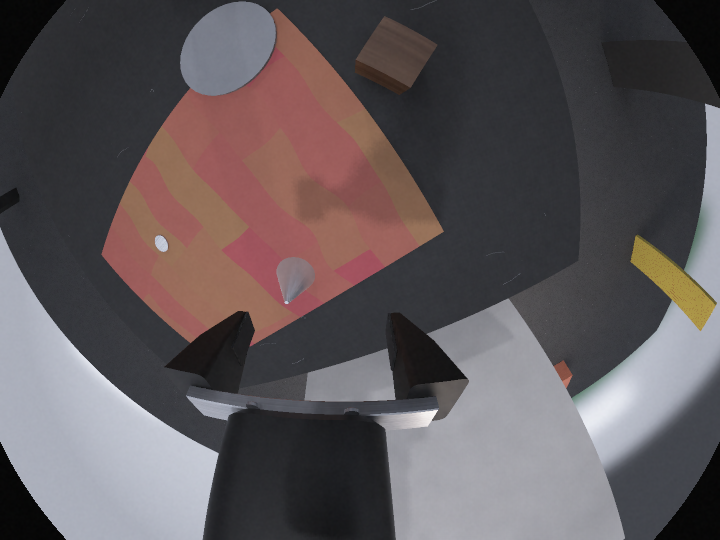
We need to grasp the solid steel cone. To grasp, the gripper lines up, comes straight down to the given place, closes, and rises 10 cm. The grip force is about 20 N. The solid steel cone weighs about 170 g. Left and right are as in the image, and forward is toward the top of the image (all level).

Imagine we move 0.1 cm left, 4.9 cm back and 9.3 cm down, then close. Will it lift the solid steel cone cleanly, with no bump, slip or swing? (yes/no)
no
